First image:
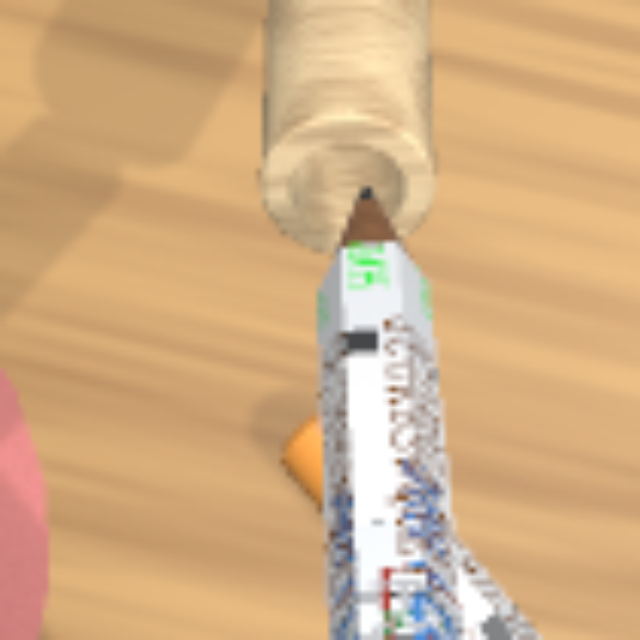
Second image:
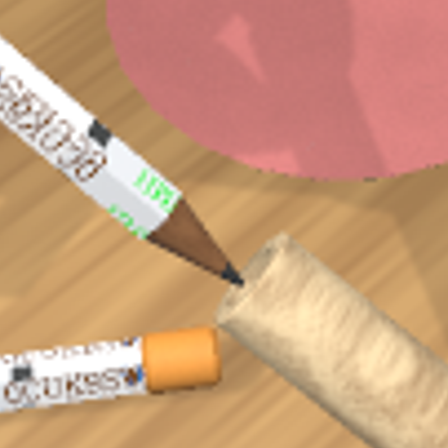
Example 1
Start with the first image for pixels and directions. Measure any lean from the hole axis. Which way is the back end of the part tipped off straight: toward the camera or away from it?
The back end is tipped toward the camera.

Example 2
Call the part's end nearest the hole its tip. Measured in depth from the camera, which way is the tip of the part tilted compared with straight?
Away from the camera

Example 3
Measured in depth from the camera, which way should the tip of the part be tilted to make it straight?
Toward the camera

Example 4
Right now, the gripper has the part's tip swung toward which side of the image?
Left

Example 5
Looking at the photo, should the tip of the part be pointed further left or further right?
It should be pointed further right.

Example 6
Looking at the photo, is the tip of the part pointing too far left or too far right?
It's pointing too far left.

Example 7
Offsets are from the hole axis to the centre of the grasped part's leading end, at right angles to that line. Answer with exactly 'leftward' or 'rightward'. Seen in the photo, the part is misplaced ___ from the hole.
rightward
